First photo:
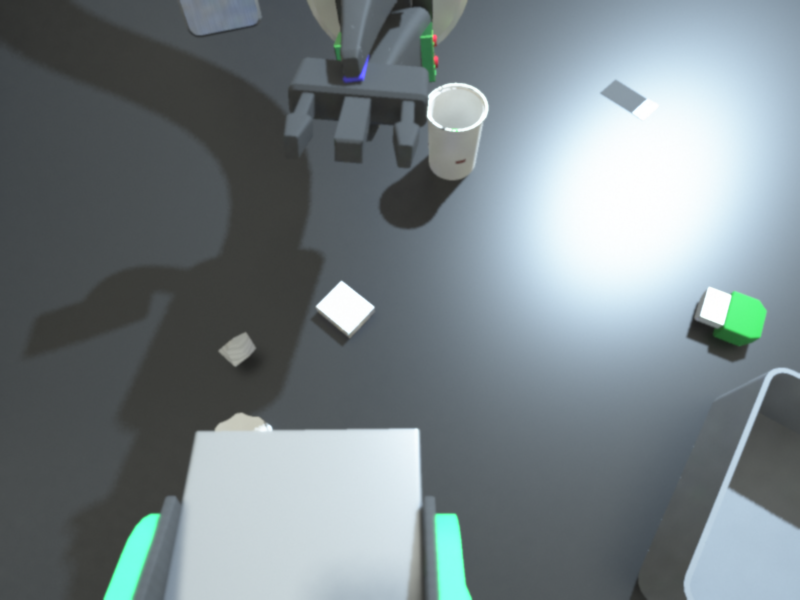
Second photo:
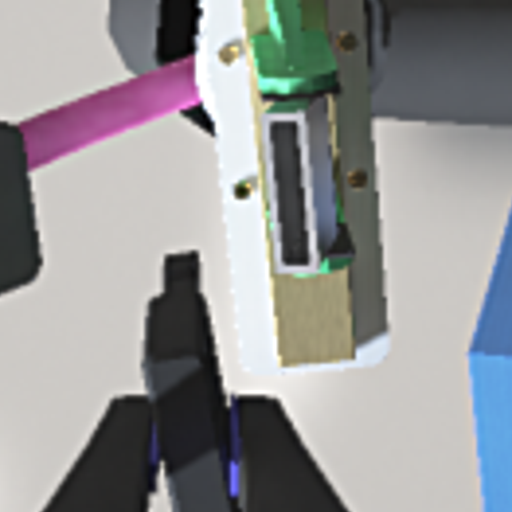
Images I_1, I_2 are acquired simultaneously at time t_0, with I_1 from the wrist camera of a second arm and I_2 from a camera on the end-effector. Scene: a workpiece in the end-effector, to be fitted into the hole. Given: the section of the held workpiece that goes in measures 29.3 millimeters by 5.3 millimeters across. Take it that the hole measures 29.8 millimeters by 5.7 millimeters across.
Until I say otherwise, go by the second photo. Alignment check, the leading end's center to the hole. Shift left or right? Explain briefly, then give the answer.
Leading end at (196, 330), hole at (290, 194)
Gap along the axis ≈ 59.3 mm
Pushed straight in, it lands at (273, 212)
Its miss has a component of 16.0 px left
Scale that way ≈ 5.02 px/mm
Offset = 16.0 / 5.02 = 3.2 mm
So: right
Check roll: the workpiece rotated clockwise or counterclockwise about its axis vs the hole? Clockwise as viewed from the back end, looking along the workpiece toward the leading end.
counterclockwise
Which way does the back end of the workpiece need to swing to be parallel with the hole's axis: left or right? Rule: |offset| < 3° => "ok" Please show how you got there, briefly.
Leading end at (196, 330)
30 mm back along its center line: (196, 425)
If it were straight, that would be at (138, 418)
The difference has a component of 56.2 px right
At about 7.27 px/mm, that's 56.2 / 7.27 = 7.7 mm
Its back end leans asin(7.7 / 30) = 15° that way, so its leading end points left
So: left
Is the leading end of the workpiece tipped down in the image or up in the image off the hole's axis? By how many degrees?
up, 1°
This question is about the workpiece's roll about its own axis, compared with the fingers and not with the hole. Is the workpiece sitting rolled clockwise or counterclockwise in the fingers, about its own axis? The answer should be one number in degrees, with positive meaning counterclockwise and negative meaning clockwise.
+10
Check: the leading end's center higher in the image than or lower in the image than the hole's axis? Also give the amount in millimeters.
lower, 4.0 mm
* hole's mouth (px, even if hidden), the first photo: (311, 439)
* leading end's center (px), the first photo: (348, 152)
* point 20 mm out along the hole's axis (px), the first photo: (320, 326)
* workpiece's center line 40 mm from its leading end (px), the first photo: (364, 79)
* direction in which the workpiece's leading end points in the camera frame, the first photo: [-0.03, 0.68, -0.74]
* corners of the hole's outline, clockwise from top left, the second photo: (268, 121), (297, 120), (311, 266), (282, 266)
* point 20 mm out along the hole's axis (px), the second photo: (269, 227)
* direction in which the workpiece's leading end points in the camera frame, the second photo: [0.00, -0.31, 0.95]
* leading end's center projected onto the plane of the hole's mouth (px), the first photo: (332, 431)
